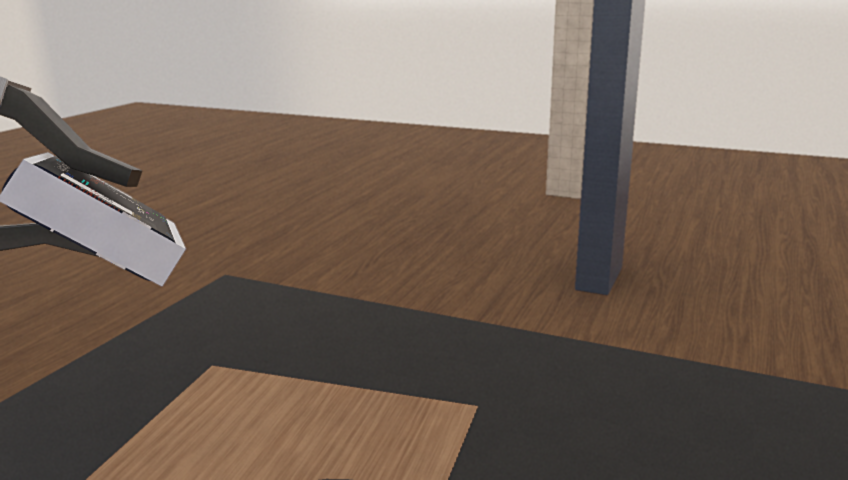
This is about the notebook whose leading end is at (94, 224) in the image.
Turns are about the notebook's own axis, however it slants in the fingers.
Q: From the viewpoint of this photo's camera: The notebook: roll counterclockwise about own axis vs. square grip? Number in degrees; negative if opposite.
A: -13

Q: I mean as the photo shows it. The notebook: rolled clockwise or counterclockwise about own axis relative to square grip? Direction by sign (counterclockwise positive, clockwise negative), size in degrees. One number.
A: -13

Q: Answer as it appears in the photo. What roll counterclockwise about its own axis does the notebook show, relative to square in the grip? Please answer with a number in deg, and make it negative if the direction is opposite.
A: -13

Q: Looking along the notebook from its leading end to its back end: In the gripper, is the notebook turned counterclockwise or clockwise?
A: clockwise
